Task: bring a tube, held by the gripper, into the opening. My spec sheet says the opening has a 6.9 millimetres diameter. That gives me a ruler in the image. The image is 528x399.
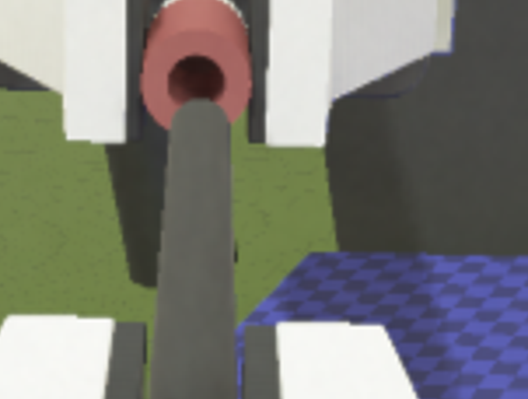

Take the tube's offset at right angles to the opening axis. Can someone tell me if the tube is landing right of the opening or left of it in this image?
It's landing right of it.
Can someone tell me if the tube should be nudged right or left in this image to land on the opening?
It should be nudged left.
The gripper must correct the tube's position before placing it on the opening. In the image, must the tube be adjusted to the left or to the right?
To the left
